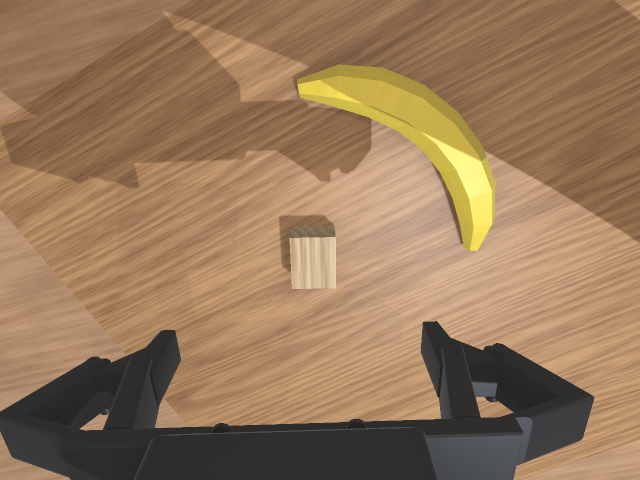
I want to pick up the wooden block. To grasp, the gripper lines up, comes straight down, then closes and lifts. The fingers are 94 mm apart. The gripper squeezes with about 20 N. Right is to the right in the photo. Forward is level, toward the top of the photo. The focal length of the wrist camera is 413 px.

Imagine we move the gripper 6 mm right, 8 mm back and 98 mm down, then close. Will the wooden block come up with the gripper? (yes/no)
yes

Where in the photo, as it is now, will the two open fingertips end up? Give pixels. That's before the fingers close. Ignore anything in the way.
(239, 256) and (392, 251)

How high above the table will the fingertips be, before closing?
12 mm

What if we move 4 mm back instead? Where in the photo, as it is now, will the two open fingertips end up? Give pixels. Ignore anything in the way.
(179, 353) and (420, 345)

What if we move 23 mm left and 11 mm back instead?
(124, 367) and (361, 360)

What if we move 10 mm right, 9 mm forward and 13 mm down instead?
(210, 307) and (442, 300)
